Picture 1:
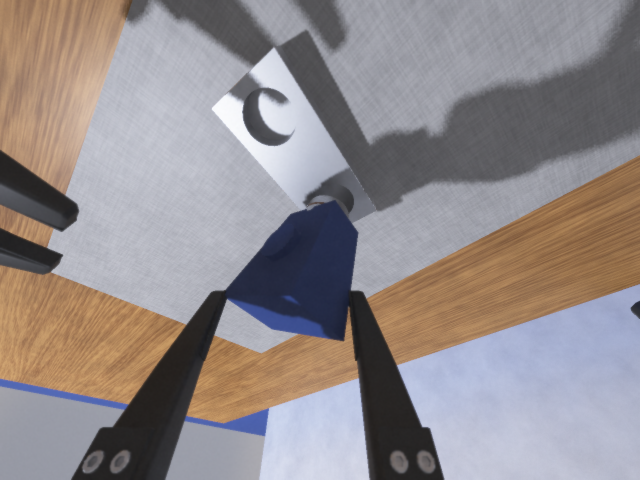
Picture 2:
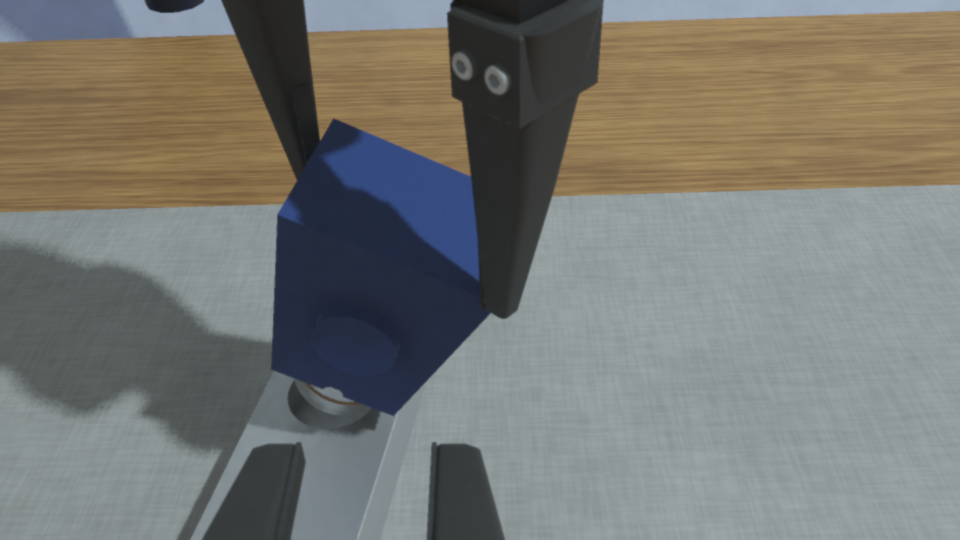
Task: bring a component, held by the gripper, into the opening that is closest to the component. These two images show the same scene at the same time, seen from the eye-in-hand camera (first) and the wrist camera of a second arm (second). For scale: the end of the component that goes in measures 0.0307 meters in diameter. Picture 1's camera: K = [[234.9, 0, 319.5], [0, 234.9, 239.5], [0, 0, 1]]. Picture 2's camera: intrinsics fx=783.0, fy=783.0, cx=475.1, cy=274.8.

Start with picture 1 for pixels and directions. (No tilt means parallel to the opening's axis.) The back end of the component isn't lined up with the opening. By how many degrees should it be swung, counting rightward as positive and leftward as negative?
+21°
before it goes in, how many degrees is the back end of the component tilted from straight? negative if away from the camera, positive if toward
-10°
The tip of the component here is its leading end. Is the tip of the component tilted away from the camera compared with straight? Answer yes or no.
no
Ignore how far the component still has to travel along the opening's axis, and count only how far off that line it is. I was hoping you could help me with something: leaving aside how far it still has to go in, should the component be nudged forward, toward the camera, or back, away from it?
forward
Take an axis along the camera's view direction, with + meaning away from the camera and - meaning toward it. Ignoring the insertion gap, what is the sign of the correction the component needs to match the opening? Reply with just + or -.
-
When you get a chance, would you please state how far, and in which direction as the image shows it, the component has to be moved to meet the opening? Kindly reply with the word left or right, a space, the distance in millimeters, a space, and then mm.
right 3.3 mm
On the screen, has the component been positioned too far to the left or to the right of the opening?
It has been positioned too far to the left.
